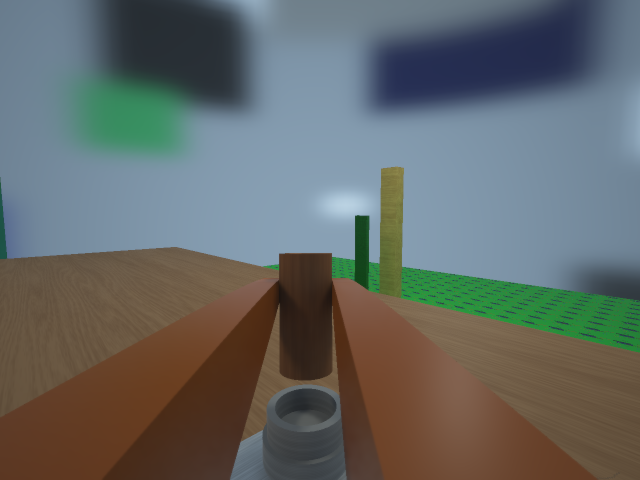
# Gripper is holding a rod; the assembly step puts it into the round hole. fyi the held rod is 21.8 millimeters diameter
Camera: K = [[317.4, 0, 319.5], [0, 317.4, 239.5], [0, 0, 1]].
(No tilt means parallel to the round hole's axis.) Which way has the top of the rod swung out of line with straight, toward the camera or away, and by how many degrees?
Away from the camera, 6°
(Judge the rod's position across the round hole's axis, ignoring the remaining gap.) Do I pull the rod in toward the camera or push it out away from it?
Push it out away from the camera, 6.6 mm.
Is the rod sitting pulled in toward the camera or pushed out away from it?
Pulled in toward the camera, 6.6 mm.
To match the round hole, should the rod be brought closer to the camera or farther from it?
Farther
